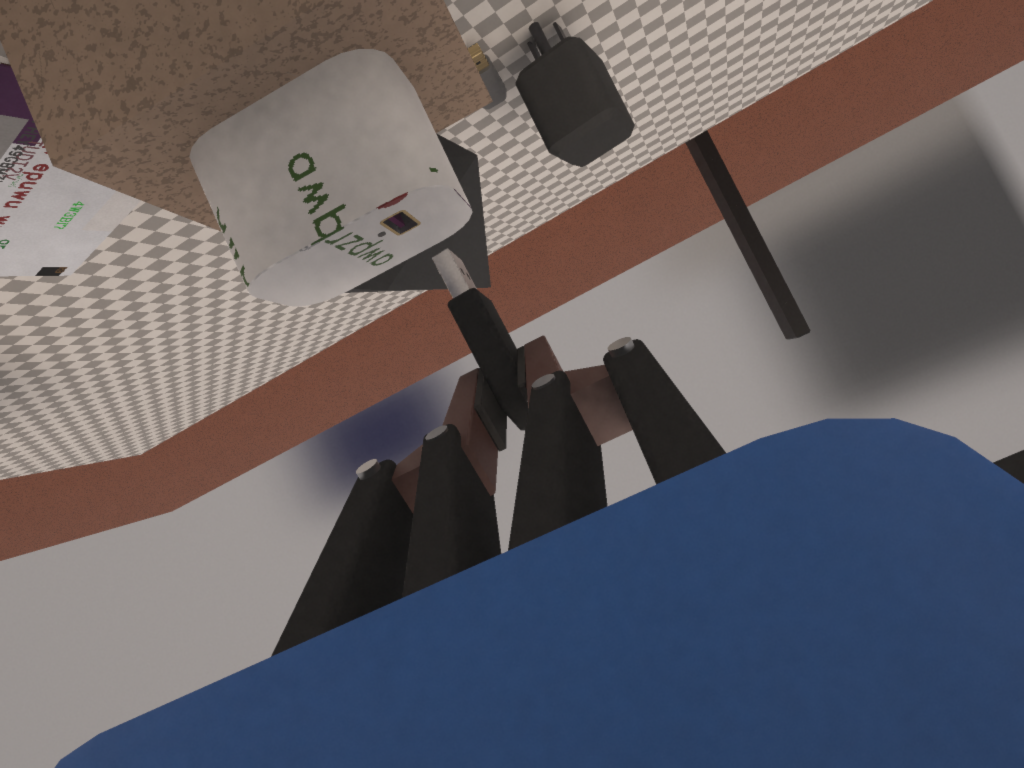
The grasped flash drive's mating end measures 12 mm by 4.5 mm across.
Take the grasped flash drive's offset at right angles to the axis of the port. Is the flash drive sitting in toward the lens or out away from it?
out
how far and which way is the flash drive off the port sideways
6.4 mm right
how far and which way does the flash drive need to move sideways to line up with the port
6.4 mm left
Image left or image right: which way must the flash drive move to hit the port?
Image left
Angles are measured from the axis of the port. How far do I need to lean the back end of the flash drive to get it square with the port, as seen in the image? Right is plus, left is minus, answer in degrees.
-2°
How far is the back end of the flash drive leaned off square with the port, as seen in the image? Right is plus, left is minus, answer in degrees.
2°
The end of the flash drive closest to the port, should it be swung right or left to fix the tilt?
It should be swung right.
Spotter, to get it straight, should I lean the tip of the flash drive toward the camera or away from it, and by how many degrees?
Toward the camera, 4°
